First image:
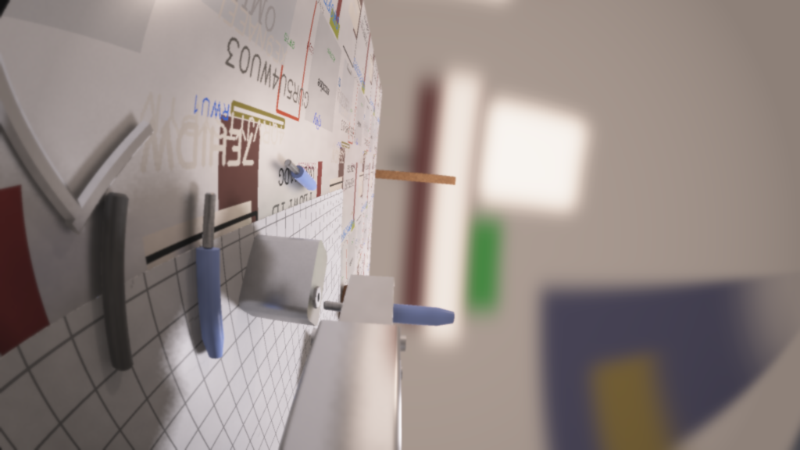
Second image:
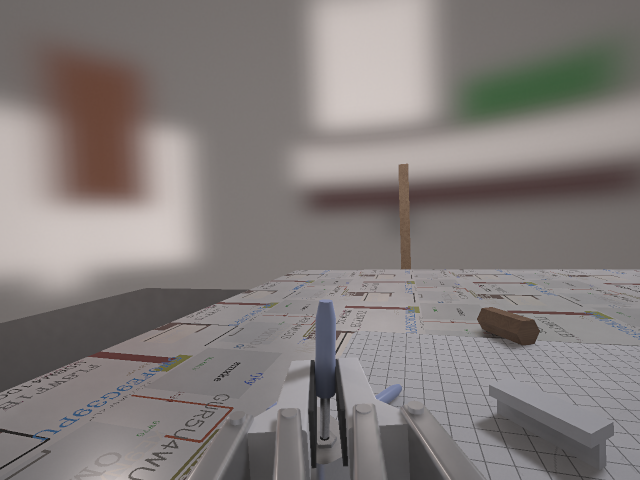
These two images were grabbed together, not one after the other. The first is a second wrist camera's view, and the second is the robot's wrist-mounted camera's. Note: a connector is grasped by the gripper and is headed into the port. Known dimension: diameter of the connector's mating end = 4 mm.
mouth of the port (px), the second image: (324, 437)
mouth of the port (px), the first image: (318, 297)
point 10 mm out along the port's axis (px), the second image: (323, 414)
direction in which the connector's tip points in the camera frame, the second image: [-0.01, 1.00, 0.03]
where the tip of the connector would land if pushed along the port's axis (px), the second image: (325, 444)
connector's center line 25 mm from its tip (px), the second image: (325, 376)
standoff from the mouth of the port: 3.5 mm
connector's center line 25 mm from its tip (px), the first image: (381, 312)
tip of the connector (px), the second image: (324, 436)
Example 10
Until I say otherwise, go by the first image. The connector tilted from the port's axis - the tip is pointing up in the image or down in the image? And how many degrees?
2 degrees up
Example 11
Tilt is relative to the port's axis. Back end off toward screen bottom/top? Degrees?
Toward screen bottom, 2°
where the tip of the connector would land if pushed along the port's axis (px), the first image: (316, 304)
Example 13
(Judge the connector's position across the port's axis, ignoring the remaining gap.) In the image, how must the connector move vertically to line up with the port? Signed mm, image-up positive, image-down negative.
+3.1 mm
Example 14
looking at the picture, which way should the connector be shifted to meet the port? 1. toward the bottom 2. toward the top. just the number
2
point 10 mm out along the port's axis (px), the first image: (340, 299)
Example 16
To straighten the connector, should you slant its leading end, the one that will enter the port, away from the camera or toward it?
away
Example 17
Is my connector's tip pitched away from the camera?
No.
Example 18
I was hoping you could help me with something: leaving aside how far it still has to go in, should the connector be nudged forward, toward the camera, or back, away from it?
back
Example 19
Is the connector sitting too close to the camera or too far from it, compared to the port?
Too close
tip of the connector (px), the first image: (323, 305)
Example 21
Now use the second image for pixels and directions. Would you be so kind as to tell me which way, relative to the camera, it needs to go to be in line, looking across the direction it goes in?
Away from the camera
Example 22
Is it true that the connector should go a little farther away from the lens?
Yes
